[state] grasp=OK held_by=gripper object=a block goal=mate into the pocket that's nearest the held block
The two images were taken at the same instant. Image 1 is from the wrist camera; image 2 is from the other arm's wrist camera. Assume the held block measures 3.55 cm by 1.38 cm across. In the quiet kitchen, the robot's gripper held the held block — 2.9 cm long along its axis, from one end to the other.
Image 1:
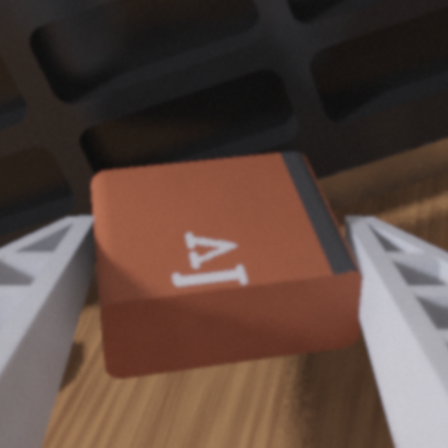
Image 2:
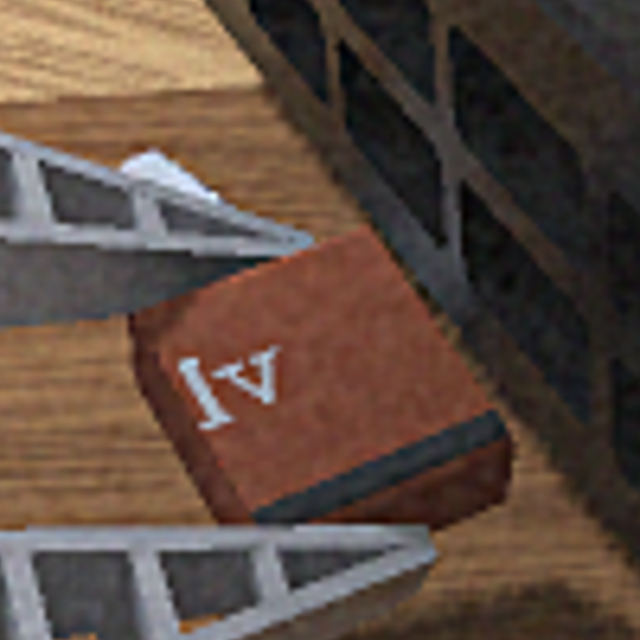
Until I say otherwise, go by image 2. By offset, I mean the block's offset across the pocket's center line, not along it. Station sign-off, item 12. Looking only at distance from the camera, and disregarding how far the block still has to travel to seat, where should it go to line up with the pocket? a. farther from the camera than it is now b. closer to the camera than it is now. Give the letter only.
b

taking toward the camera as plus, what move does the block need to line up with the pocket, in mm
+3.1 mm

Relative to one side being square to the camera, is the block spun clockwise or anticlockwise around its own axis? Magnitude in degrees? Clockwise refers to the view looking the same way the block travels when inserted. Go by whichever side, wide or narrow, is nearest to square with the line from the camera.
33° anticlockwise

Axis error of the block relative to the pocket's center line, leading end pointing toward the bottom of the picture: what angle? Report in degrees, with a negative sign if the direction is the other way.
-6

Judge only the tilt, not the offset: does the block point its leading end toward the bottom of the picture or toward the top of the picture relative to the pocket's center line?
Up

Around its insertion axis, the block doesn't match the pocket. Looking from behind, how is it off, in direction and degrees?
Clockwise by 19°

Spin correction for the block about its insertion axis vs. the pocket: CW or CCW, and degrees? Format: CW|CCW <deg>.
CCW 19

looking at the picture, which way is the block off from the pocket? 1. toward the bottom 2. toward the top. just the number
1

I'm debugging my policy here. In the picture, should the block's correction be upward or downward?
Upward

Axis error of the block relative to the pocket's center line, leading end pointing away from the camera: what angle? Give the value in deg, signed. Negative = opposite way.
3
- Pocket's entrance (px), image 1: [189, 134]
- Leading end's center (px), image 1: [201, 195]
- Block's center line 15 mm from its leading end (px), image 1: [217, 255]
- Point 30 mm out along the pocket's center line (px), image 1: [194, 245]
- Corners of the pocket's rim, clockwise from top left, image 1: [72, 132], [276, 63], [303, 137], [107, 201]
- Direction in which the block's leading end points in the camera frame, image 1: [-0.18, -0.44, 0.88]
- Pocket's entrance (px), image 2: [522, 298]
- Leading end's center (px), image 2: [435, 361]
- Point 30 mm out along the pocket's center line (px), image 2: [273, 367]
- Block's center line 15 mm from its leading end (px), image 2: [317, 409]
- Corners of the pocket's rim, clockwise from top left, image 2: [456, 169], [589, 322], [592, 438], [463, 278]
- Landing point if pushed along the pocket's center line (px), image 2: [523, 336]
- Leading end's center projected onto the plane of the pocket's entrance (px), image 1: [199, 158]
